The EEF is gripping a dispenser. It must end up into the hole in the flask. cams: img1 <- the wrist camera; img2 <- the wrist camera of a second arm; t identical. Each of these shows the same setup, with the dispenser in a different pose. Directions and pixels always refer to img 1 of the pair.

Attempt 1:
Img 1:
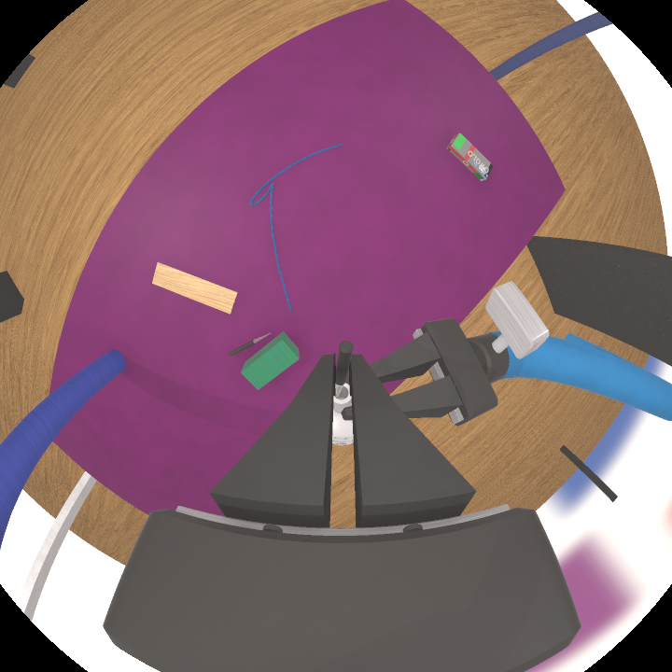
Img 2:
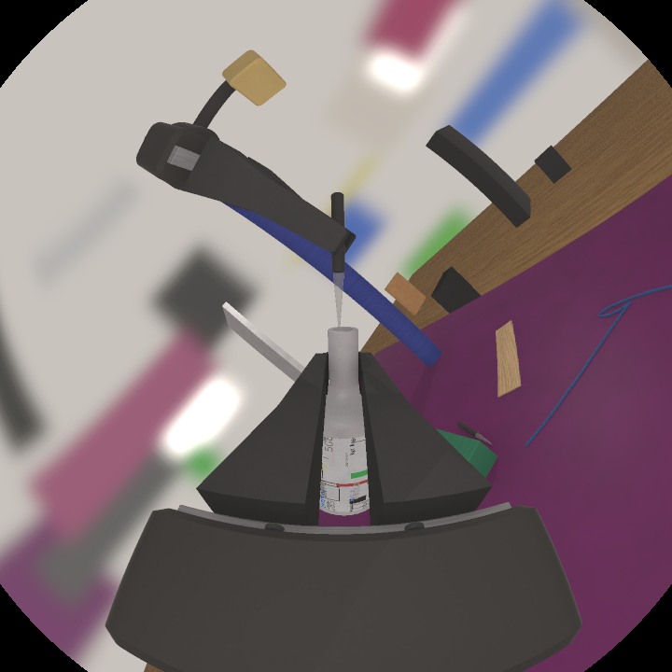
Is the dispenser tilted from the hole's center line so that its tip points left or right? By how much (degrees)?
Left, 5 degrees
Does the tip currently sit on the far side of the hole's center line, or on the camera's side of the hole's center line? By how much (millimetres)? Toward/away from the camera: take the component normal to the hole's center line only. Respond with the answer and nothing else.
Camera's side, 3.0 mm
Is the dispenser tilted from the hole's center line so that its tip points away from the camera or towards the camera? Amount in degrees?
Towards, 2 degrees

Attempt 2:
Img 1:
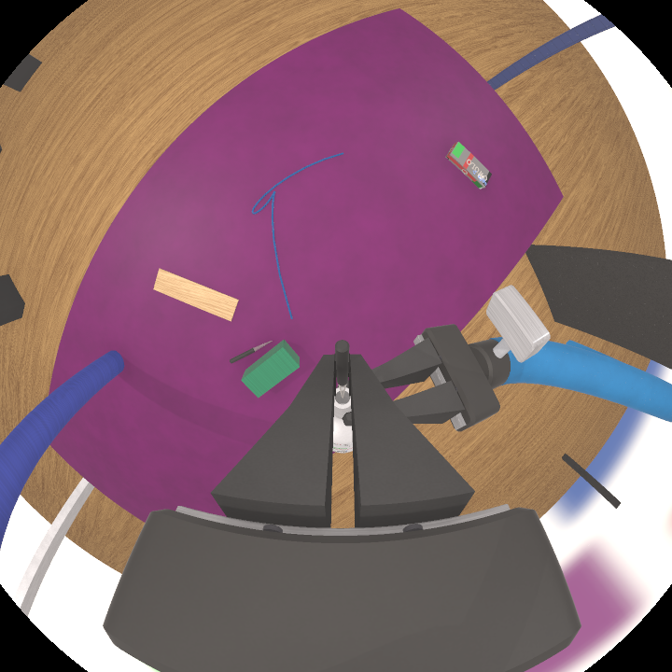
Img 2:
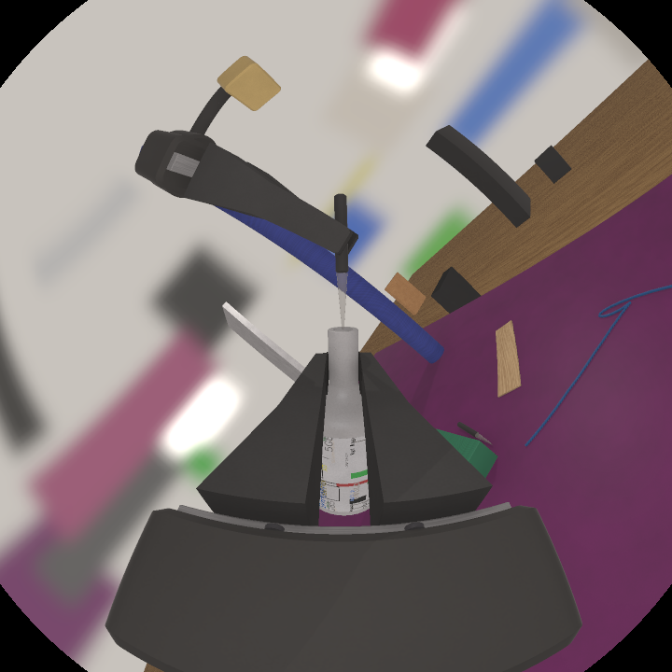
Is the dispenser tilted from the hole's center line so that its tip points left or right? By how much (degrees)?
0 degrees
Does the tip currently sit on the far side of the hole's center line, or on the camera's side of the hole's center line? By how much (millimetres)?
0.0 mm
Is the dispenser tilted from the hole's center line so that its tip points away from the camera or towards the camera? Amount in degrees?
0 degrees

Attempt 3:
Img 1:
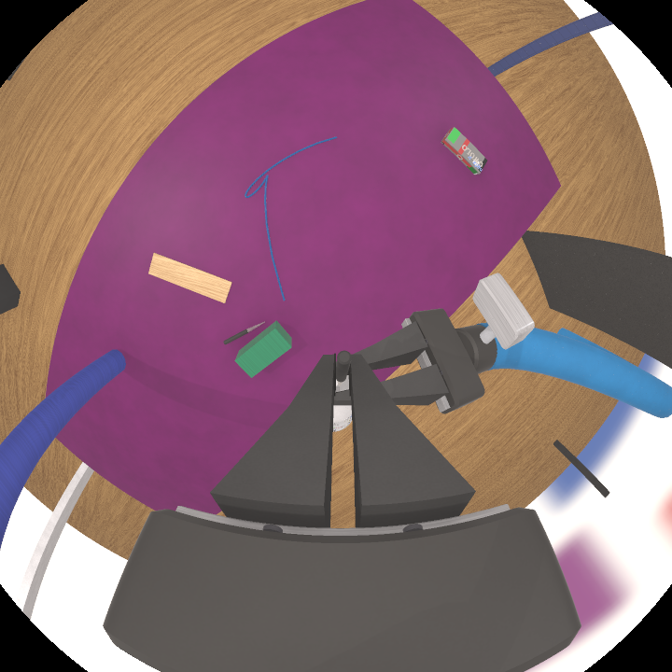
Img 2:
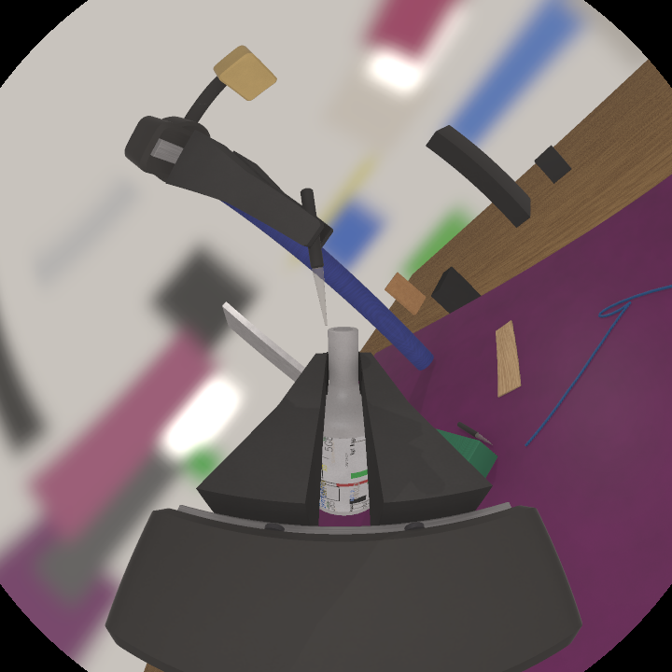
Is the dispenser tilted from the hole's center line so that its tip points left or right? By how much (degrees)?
Left, 1 degree
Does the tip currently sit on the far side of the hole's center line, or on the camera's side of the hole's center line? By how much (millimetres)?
Camera's side, 7.3 mm
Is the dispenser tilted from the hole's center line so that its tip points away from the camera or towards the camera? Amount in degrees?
Away, 7 degrees

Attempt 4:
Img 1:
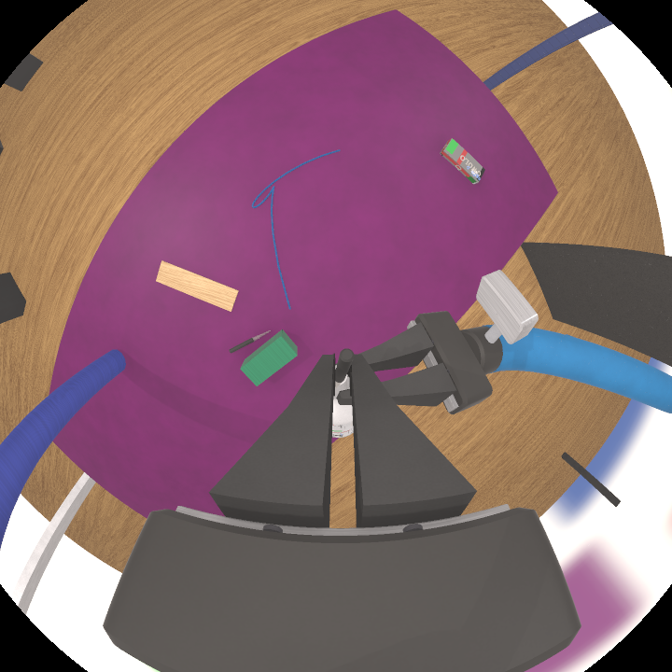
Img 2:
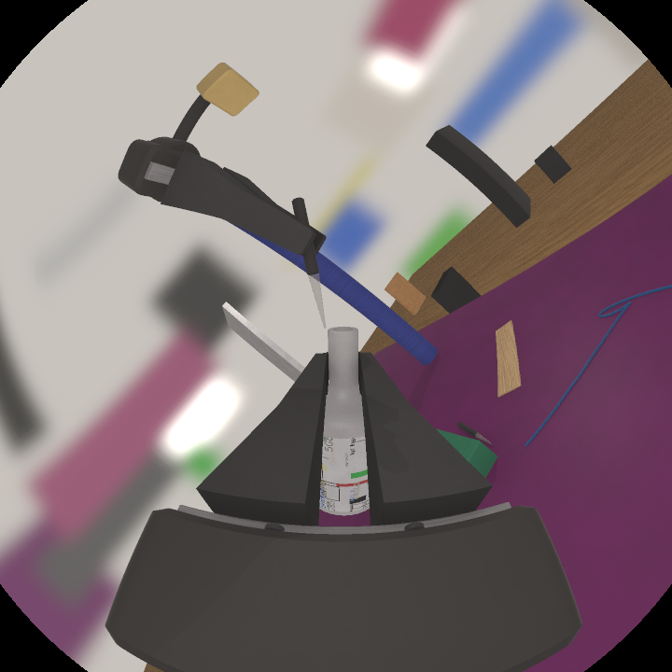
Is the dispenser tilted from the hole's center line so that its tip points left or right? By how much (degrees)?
Left, 5 degrees
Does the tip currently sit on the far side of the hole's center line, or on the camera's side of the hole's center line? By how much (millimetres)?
Camera's side, 10.6 mm
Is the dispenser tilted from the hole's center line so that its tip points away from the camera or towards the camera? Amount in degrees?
Away, 10 degrees

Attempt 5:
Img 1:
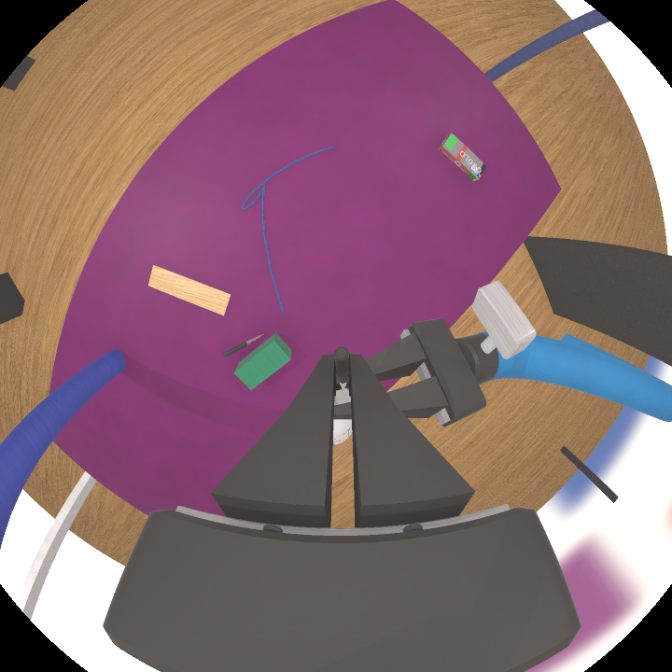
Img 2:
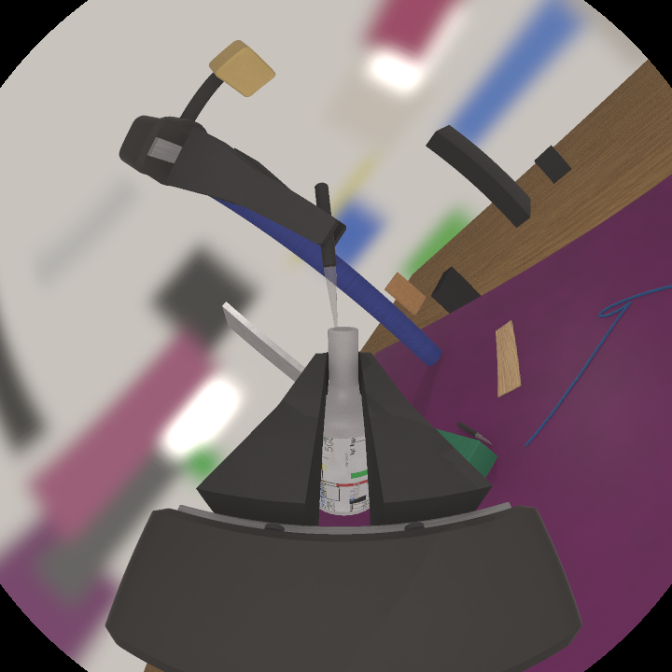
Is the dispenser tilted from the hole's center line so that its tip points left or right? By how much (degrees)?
Right, 1 degree
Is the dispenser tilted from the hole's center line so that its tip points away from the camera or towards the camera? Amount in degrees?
Away, 5 degrees
